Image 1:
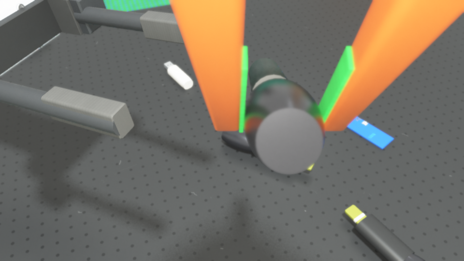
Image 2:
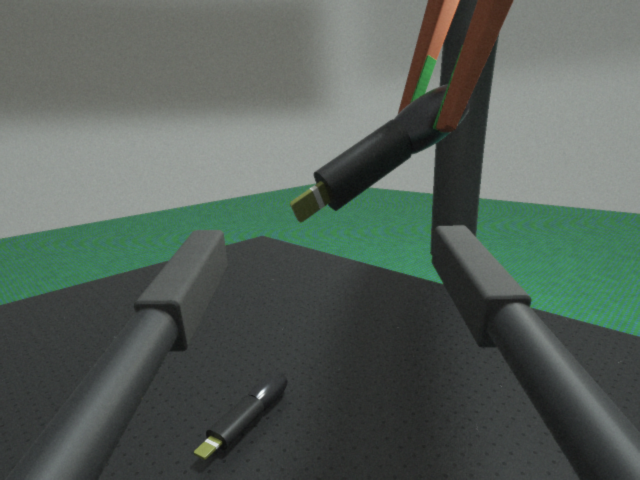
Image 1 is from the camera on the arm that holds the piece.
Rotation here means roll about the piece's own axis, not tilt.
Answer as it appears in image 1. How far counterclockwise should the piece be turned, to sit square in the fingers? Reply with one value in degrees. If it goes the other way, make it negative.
-17.8
